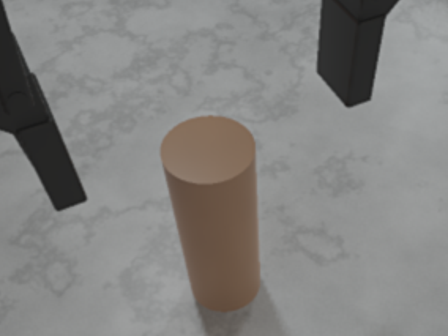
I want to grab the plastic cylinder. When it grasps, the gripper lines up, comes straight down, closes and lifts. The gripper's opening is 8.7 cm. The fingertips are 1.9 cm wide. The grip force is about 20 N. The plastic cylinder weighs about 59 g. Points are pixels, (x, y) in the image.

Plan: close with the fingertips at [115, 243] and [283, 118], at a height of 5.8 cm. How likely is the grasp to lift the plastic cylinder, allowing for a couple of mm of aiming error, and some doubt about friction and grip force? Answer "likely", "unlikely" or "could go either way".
likely
